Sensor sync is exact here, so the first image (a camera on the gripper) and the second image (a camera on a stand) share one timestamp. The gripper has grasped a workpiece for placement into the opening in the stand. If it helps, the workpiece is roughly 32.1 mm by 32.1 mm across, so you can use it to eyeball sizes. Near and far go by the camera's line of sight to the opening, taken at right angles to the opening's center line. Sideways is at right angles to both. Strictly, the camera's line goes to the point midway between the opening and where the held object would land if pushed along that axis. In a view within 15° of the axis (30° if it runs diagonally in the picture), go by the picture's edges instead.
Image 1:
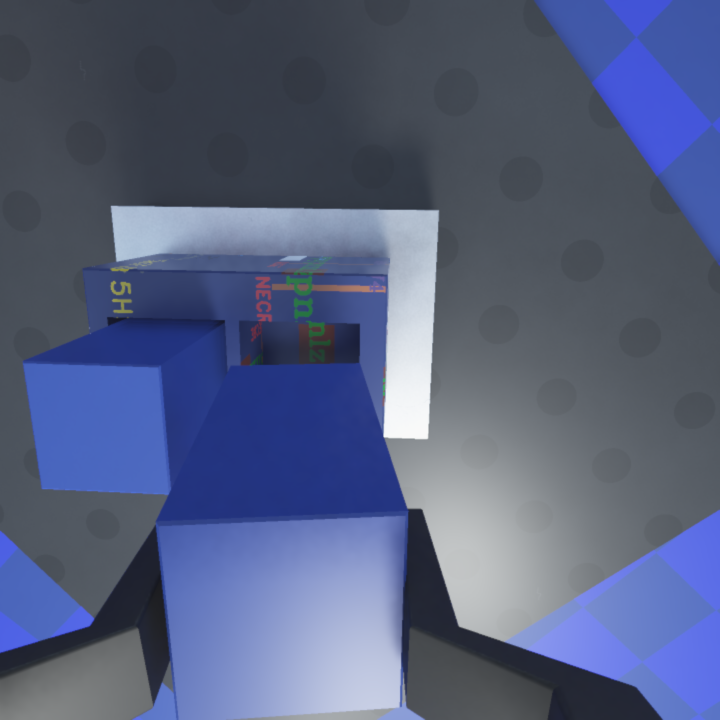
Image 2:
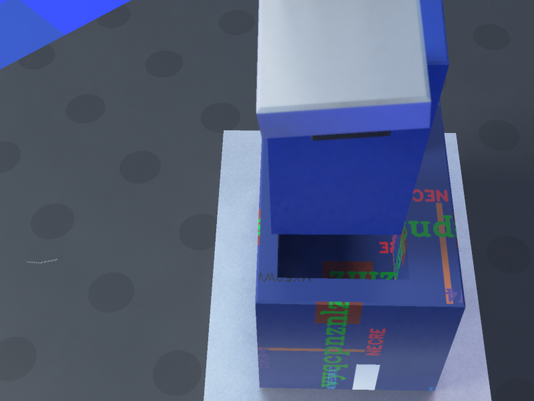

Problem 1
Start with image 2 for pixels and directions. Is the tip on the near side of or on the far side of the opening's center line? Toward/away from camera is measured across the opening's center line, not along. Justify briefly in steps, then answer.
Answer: Image 2: tip at (334, 178), opening at (341, 223)
Image 1: tip at (297, 423), opening at (299, 380)
Let g be the gap along the axis, d the offset away from image 2's camera, and s the offset to the right in image 2
s ≈ -3.0 mm
In image 2 it looks 11.4 mm out along the axis: 0.56 g + 0.83 d + 0.01 s = 11.4
In image 1 it looks 4.9 mm across the axis (right is positive): -0.92 d - 0.39 s = 4.9
Solving: g = 26.4 mm, d = -4.1 mm
Final answer: Near side
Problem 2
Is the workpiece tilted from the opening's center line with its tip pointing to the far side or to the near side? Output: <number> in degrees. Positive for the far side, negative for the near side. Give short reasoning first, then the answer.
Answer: If it were straight, the workpiece would be seen about 37° from end-on
It's seen about 29° from end-on
Its tail end leans 37 - 29 = 8° to the near side, so its tip points to the far side
Final answer: 8
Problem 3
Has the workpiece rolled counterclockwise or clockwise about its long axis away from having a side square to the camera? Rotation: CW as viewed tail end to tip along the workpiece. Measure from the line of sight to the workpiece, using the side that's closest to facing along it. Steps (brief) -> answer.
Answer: Across its tip, its midline runs from (273, 178) to (395, 178)
Square to the camera, that would run from (274, 172) to (395, 184)
So it's rolled about 6° counterclockwise
Final answer: Counterclockwise
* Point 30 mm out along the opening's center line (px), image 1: (280, 416)
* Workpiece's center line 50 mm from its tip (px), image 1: (292, 533)
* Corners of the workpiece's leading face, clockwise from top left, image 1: (232, 366), (358, 364), (357, 476), (239, 480)
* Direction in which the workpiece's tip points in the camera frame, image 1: [-0.08, -0.27, 0.96]
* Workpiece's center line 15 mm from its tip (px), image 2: (337, 148)
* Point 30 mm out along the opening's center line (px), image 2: (348, 158)
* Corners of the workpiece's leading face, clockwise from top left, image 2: (274, 126), (392, 126), (399, 233), (273, 233)
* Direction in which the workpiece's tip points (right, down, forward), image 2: [0.02, 0.45, 0.89]
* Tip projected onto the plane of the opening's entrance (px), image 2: (329, 234)
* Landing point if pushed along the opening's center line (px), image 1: (312, 391)
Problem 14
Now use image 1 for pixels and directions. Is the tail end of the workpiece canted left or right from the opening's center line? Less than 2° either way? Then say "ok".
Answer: Right
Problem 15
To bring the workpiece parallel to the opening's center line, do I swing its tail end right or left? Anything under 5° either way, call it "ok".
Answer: Left
